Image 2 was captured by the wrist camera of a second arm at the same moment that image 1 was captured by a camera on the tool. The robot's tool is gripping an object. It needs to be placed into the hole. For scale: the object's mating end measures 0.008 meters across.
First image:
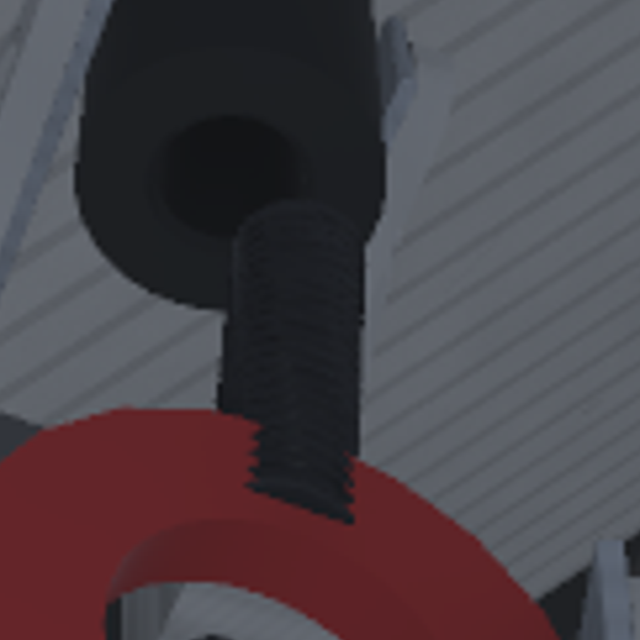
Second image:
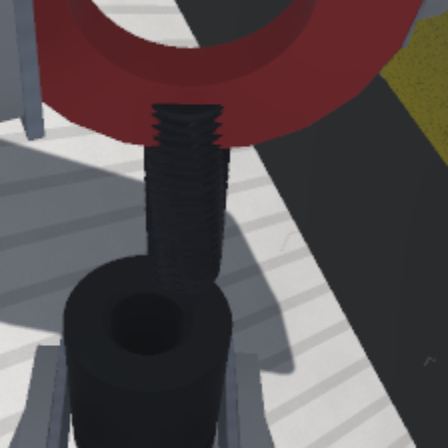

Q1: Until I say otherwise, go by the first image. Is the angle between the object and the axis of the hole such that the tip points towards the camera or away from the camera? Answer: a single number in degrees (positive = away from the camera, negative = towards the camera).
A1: -2
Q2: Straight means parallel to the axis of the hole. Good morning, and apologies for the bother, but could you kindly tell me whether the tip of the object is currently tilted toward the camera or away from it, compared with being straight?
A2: Toward
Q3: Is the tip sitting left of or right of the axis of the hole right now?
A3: Right
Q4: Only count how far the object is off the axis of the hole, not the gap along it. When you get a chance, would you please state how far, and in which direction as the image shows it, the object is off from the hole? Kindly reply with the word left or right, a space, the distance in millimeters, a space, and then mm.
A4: right 4.1 mm
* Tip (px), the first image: (298, 250)
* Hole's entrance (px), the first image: (230, 185)
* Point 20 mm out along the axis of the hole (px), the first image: (227, 381)
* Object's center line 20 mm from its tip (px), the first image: (283, 474)
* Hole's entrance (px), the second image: (147, 319)
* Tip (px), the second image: (184, 266)
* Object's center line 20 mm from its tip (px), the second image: (187, 128)
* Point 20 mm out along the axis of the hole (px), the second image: (151, 192)
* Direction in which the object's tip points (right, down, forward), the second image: [0.06, 0.58, 0.81]
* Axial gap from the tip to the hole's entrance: 7.4 mm
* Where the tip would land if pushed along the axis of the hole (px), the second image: (180, 309)
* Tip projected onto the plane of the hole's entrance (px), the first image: (297, 183)
